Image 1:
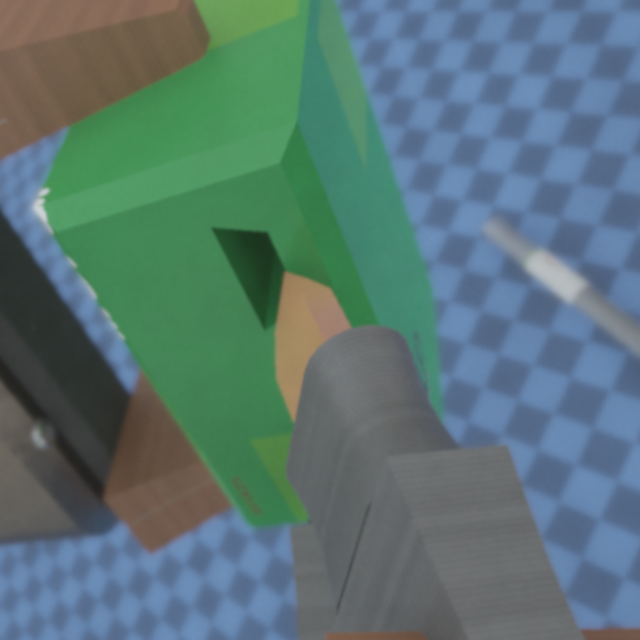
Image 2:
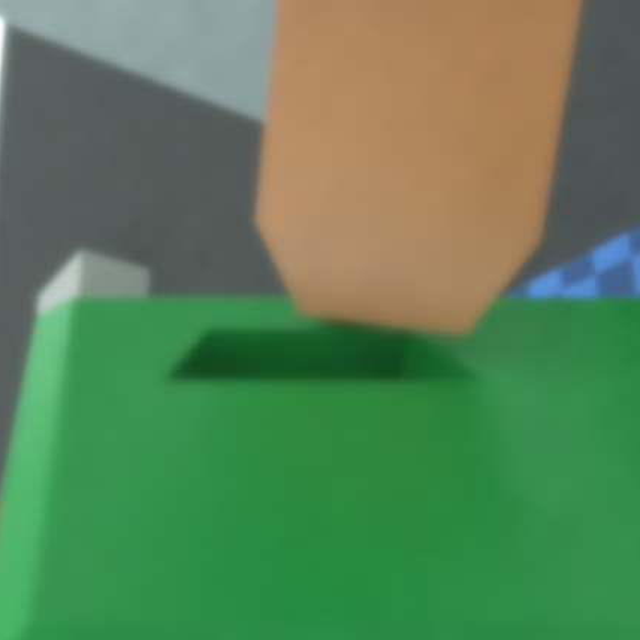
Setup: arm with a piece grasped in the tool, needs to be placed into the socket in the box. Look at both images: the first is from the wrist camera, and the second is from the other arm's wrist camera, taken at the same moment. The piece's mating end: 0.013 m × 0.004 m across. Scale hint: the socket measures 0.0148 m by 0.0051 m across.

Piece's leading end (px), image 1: (291, 302)
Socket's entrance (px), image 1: (262, 275)
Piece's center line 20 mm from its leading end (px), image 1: (356, 442)
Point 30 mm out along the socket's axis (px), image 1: (230, 524)
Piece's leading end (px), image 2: (385, 321)
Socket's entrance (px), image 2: (316, 353)
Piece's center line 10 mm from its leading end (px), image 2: (414, 106)
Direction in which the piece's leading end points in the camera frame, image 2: [-0.06, 0.96, 0.26]
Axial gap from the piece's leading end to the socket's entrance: 0.8 mm
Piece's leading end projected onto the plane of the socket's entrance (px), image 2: (383, 335)
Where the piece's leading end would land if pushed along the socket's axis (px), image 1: (291, 297)
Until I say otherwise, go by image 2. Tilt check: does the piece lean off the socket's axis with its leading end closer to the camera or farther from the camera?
Closer
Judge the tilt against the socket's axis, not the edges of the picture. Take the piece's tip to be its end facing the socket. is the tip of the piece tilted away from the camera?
no
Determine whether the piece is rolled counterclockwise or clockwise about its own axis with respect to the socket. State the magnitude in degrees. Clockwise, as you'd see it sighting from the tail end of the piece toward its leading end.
28° clockwise
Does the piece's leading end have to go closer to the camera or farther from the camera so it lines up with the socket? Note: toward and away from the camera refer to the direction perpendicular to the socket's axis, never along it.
Closer
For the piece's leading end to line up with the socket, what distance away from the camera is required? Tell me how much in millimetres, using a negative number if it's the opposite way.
-2.7
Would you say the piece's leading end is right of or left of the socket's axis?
Right
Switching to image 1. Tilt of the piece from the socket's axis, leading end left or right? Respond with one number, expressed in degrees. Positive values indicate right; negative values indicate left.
-19
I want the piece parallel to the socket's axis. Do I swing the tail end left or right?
Left
